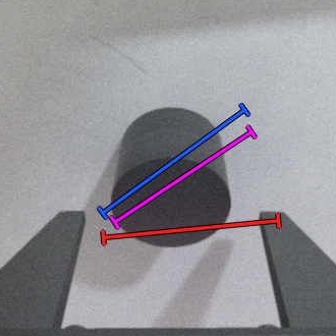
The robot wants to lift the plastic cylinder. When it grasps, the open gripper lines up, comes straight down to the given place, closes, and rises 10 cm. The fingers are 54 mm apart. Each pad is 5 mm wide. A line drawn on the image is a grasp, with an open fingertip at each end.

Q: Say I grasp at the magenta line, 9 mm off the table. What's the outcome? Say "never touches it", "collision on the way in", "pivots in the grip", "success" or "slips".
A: success
